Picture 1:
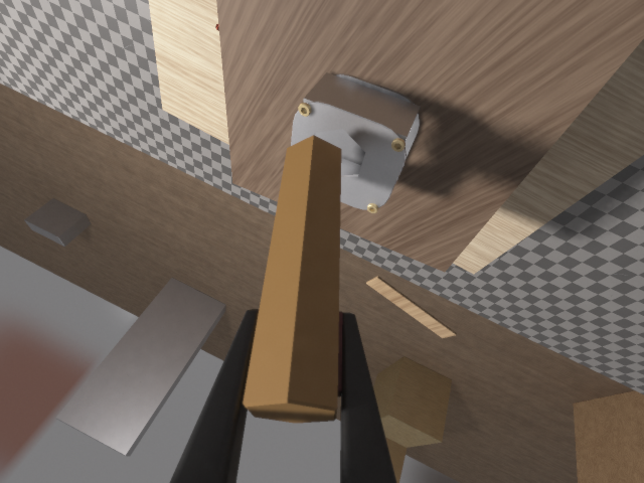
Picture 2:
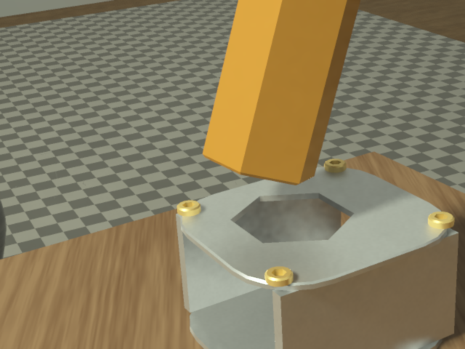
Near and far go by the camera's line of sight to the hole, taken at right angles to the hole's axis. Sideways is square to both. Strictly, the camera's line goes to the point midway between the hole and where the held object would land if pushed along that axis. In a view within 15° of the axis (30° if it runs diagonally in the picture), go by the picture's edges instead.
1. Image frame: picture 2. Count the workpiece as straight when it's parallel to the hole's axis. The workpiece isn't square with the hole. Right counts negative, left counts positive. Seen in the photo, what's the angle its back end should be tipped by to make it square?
16.4°
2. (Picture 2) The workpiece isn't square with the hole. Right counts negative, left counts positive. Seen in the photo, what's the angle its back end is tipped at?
-16.4°
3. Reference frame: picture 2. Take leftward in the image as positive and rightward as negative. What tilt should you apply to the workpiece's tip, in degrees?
-16.4°
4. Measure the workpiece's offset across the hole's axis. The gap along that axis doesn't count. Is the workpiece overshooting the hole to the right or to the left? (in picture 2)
left
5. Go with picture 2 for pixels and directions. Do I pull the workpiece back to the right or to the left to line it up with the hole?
right
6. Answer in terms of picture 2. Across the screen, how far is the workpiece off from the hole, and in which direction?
7.2 mm to the left
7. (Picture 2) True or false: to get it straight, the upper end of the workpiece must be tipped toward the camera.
True
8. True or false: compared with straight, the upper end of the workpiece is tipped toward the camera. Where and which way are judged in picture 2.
False
